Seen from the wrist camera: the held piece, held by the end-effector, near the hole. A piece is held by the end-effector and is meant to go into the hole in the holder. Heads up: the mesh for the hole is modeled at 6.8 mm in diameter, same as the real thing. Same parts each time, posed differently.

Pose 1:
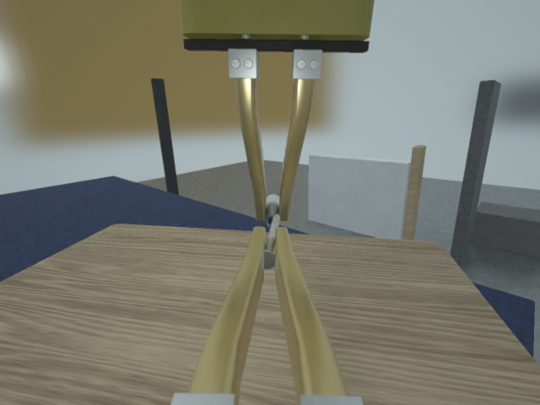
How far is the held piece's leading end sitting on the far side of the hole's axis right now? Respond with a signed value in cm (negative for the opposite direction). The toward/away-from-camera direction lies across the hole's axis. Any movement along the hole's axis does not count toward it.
-0.70
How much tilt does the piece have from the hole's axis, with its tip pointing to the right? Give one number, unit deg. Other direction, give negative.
5
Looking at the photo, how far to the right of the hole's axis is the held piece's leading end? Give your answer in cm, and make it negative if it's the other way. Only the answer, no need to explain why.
0.43
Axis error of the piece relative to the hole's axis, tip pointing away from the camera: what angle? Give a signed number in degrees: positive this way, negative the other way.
1
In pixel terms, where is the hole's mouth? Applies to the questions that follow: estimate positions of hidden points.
(271, 221)
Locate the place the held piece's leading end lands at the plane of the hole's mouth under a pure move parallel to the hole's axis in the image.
(277, 213)

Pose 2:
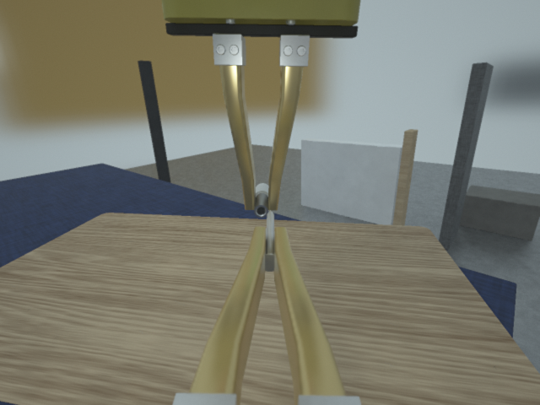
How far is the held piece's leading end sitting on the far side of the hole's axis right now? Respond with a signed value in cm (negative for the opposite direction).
-0.26
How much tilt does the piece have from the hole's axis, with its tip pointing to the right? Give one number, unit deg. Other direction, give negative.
0
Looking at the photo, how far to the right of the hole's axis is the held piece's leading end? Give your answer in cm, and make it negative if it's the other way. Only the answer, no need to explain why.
0.72
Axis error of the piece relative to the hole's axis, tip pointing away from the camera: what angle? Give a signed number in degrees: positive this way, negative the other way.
0
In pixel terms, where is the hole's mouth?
(261, 211)
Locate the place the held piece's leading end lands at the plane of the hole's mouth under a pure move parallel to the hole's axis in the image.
(270, 208)
